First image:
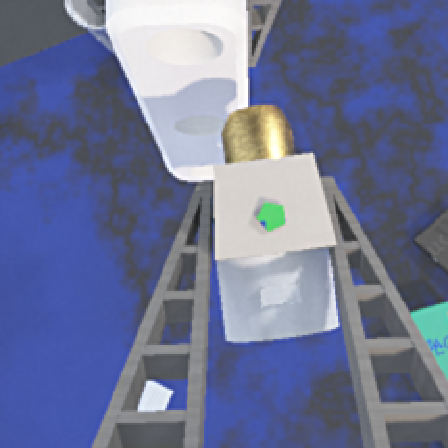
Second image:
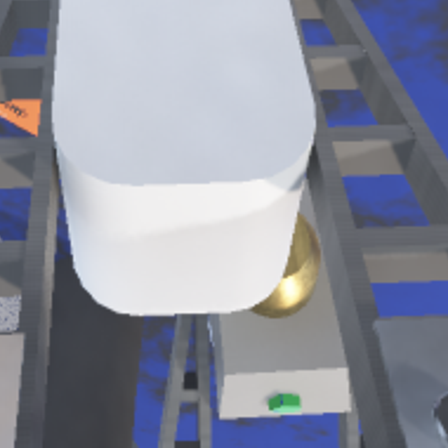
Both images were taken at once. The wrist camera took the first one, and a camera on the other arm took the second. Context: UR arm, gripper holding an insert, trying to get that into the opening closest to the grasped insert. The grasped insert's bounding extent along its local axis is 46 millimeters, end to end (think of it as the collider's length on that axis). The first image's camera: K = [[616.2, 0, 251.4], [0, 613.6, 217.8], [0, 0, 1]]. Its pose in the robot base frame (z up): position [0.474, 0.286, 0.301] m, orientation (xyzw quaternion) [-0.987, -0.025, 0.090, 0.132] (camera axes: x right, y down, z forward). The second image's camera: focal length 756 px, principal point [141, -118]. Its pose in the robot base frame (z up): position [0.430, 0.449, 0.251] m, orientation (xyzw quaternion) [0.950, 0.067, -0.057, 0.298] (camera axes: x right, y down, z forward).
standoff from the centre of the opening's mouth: 13 mm
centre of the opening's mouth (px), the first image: [185, 47]
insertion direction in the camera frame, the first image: [-0.04, -0.98, 0.21]
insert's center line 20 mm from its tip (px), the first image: [266, 207]
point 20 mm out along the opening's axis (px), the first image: [187, 139]
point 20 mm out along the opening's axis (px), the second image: [185, 292]
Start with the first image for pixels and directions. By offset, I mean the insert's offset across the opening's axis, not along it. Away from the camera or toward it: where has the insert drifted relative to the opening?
Away from it
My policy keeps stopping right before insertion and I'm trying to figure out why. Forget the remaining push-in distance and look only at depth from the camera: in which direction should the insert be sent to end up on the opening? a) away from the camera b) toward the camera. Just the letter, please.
b
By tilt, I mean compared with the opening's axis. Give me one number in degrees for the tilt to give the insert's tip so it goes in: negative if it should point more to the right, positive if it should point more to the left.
-5°
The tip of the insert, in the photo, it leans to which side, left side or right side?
left
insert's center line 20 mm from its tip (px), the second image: [270, 283]
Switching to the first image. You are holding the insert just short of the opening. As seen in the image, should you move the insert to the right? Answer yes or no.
No
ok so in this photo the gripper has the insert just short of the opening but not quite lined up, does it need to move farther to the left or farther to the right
farther to the left
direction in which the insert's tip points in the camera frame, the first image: [-0.13, -0.99, 0.09]
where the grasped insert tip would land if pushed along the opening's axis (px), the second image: [281, 194]
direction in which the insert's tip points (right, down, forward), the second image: [-0.10, -0.70, -0.70]
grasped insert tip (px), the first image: [254, 113]
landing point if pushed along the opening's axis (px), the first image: [251, 55]
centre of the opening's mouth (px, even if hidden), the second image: [187, 227]
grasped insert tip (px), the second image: [272, 240]
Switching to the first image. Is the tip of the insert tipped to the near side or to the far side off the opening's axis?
near side
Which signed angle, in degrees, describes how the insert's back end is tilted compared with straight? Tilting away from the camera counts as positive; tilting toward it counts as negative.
+7°
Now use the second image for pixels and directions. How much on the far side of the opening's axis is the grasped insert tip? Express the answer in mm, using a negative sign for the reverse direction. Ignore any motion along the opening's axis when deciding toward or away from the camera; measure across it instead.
7
